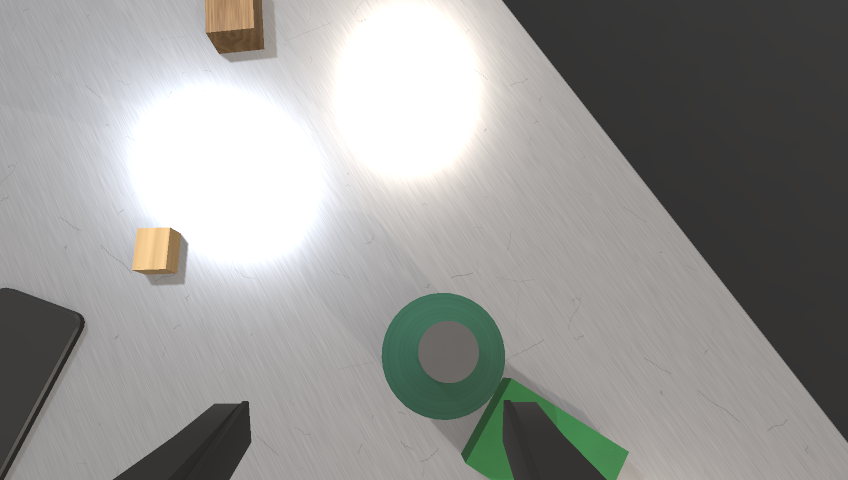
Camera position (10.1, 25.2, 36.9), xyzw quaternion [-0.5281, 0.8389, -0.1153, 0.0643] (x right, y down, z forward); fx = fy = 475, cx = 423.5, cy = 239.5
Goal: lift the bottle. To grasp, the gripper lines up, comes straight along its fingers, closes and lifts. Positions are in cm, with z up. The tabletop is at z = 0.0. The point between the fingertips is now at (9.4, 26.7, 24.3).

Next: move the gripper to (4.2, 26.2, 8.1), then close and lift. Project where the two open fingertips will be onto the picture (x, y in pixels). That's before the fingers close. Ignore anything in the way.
(390, 476) and (503, 475)

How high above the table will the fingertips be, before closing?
8.1 cm

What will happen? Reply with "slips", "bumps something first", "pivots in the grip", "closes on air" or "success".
closes on air
